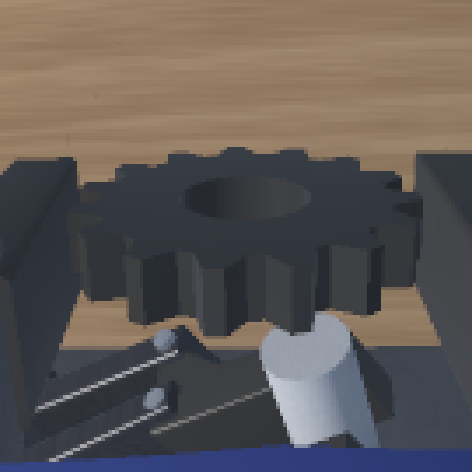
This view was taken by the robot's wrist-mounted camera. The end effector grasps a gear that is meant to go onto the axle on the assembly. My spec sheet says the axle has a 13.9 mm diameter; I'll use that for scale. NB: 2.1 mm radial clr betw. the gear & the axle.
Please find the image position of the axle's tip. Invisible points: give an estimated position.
[304, 345]

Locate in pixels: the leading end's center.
[245, 254]

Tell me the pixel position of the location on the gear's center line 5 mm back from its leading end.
[245, 221]

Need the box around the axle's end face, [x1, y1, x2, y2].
[260, 312, 350, 380]

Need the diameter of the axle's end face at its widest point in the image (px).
92

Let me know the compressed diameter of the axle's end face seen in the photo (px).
65

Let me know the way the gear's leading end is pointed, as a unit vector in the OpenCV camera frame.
[0.02, 0.94, 0.35]

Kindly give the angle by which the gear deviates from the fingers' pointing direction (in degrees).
90

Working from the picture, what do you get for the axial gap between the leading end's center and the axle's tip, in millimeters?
17

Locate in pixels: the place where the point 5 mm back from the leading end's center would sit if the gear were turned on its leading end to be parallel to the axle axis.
[236, 227]

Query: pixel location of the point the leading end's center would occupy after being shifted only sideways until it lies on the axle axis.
[278, 263]

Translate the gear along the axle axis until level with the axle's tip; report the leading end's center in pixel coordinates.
[274, 335]

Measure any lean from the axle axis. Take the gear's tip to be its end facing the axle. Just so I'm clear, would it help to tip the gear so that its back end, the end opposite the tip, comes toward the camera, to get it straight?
Yes

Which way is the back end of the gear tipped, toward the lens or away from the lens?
Away from the lens

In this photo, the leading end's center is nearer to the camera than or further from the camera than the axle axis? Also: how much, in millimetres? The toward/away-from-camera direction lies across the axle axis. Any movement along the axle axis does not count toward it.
4 mm further

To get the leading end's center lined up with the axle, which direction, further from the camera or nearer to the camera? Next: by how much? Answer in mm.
4 mm nearer
